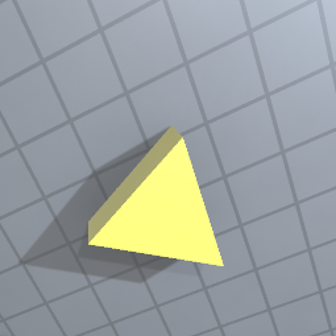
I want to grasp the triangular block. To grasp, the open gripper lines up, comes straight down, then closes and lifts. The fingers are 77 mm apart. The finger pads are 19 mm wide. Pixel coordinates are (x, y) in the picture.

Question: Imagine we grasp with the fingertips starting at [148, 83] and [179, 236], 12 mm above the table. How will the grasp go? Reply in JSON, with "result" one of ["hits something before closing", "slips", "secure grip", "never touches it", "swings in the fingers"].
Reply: {"result": "hits something before closing"}
